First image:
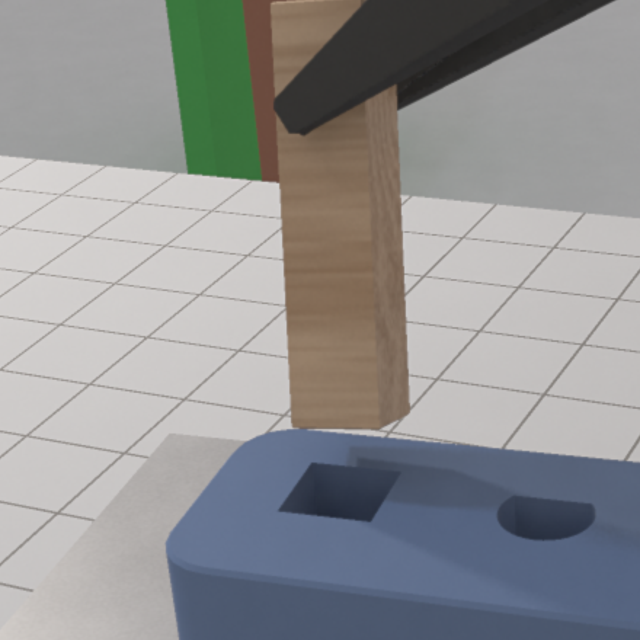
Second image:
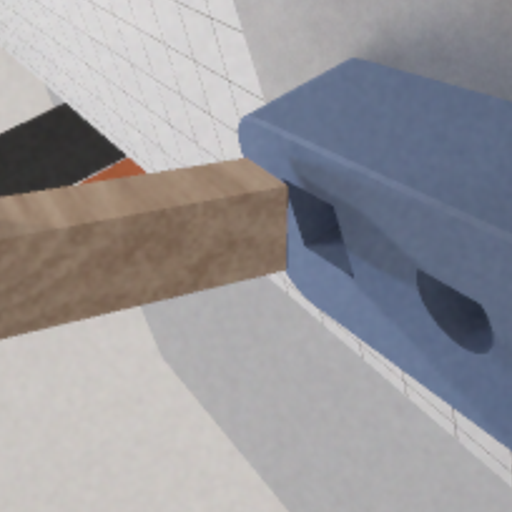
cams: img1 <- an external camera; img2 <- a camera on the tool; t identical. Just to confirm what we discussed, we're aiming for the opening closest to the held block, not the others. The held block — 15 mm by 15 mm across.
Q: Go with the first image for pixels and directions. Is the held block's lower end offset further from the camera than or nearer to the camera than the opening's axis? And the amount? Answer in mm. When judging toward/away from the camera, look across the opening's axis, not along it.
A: 7.8 mm further
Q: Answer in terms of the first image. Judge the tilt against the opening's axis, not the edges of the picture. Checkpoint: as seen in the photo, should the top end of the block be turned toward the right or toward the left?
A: left
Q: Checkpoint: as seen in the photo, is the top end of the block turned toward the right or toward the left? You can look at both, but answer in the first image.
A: right
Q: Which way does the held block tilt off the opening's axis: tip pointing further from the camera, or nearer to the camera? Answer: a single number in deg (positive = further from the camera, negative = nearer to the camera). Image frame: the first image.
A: -19
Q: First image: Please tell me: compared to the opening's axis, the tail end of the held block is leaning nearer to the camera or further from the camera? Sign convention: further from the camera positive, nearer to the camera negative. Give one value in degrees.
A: 19
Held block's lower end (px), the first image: (351, 421)
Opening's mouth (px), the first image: (340, 491)
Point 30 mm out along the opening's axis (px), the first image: (323, 322)
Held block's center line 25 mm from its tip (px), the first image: (344, 268)
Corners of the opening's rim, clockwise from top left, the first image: (311, 462), (401, 471), (370, 522), (277, 511)
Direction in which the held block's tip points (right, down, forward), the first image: [0.05, 0.99, 0.11]
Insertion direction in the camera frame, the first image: [0.08, 0.90, 0.43]
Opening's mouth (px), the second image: (317, 227)
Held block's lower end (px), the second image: (267, 211)
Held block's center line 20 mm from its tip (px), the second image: (154, 234)
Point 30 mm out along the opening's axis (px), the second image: (174, 320)
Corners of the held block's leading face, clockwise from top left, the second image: (248, 157), (289, 185), (287, 270), (248, 235)
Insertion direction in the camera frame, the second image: [0.79, -0.46, 0.40]
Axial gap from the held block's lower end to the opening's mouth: 8.1 mm
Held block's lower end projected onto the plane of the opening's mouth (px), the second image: (305, 188)
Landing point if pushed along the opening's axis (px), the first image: (355, 465)
